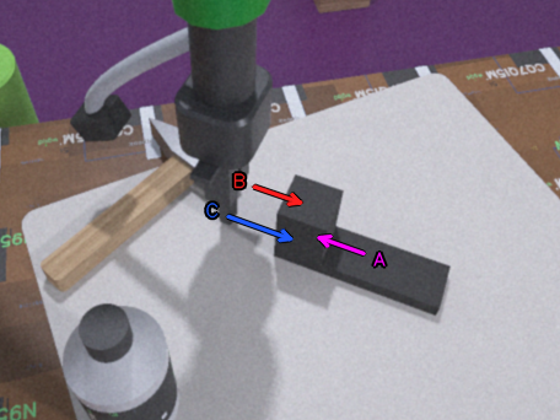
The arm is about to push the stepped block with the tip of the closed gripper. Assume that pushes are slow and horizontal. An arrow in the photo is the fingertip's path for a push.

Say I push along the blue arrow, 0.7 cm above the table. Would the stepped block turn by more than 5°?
No
